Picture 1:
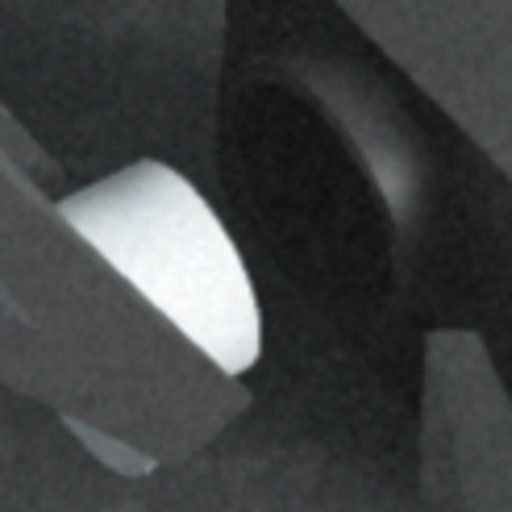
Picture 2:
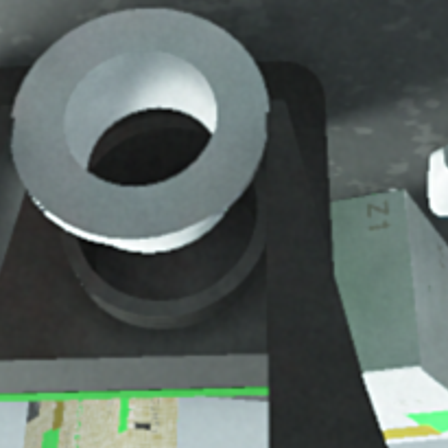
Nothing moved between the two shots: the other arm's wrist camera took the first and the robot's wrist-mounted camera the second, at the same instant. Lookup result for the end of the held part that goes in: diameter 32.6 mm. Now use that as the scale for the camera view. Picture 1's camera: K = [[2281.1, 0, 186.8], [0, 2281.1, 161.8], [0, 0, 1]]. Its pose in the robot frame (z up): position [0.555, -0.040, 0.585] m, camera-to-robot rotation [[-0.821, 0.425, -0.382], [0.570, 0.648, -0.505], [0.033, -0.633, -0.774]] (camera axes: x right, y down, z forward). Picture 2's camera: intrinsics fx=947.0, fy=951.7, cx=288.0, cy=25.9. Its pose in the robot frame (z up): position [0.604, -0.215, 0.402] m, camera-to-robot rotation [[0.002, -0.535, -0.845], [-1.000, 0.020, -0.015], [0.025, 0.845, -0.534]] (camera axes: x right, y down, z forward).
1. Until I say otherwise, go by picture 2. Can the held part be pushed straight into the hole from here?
Yes. It's lined up and straight, so push it straight in.
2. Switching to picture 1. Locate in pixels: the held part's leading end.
(191, 265)
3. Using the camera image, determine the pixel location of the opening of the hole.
(311, 200)
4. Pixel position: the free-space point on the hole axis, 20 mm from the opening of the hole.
(197, 261)
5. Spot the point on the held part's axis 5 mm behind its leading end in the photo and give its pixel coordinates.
(161, 280)
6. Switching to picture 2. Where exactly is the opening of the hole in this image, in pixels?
(166, 209)
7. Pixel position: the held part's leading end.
(154, 167)
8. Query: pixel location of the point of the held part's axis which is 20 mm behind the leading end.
(141, 119)
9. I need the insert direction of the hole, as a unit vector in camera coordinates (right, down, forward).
[0.00, 0.53, 0.85]
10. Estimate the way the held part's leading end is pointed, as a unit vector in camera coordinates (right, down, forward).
[0.00, 0.54, 0.84]
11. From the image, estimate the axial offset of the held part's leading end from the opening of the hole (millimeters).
21.1 mm
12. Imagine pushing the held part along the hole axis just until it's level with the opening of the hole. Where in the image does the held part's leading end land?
(166, 209)
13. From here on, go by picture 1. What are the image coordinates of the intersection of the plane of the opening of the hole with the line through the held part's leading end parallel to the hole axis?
(311, 200)
